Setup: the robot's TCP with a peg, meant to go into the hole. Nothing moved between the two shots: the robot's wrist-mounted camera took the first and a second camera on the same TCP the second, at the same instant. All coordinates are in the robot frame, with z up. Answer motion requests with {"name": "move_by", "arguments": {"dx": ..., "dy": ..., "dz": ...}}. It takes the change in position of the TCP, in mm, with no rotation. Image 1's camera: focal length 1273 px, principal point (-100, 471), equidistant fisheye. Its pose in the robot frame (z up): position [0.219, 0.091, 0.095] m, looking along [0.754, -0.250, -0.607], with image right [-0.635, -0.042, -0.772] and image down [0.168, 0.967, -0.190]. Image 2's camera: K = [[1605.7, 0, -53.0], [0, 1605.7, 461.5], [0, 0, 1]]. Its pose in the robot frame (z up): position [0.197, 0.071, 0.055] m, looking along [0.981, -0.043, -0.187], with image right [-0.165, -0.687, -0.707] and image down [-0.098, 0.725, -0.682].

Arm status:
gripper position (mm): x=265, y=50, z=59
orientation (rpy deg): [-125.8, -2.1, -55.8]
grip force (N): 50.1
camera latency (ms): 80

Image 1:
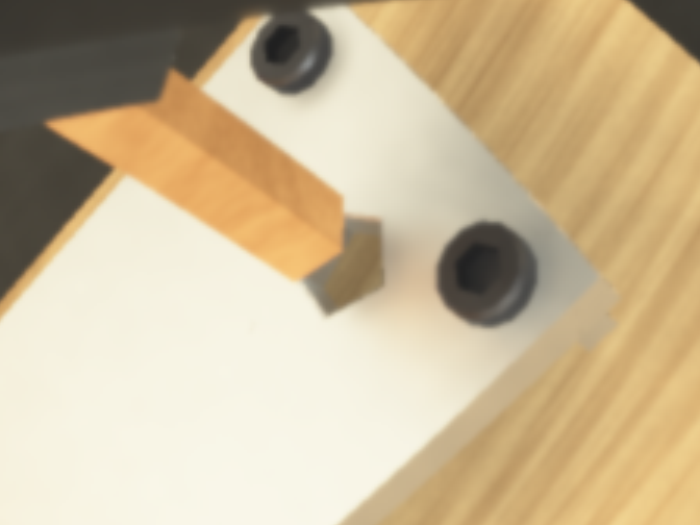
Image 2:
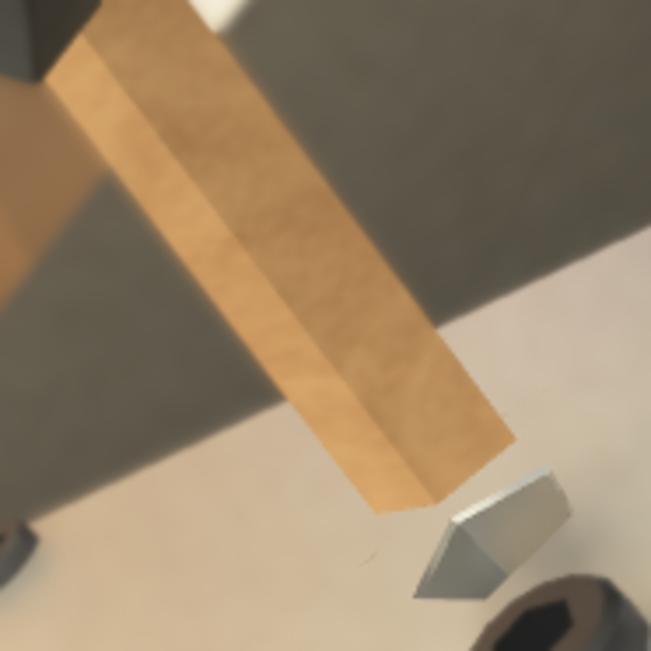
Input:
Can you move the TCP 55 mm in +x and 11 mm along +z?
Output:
{"name": "move_by", "arguments": {"dx": 55, "dy": 0, "dz": 11}}
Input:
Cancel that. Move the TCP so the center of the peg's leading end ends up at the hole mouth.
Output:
{"name": "move_by", "arguments": {"dx": 0, "dy": 1, "dz": -4}}
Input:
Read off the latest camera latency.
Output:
80 ms
